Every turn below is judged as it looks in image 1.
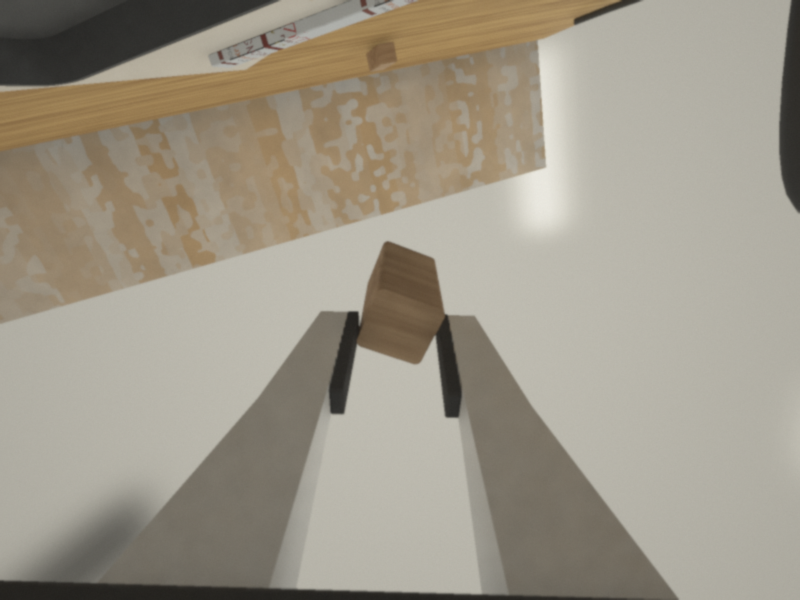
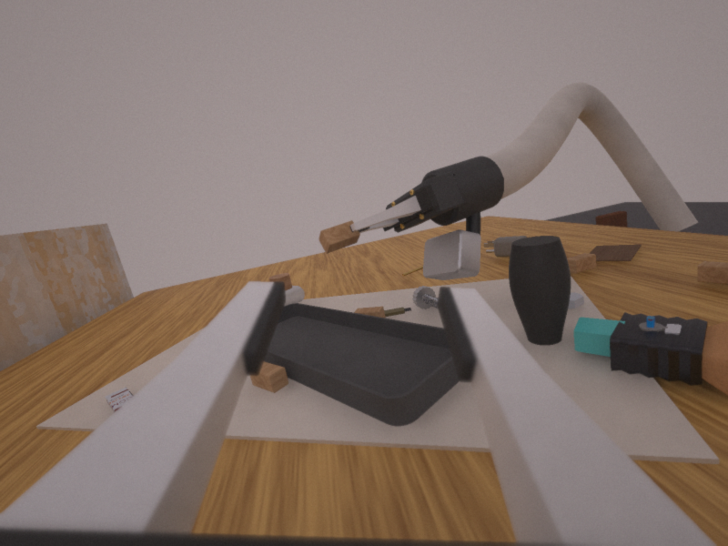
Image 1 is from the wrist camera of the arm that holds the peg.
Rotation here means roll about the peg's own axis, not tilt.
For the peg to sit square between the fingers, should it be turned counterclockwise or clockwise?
Counterclockwise

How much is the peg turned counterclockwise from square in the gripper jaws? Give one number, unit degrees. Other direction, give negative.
-20
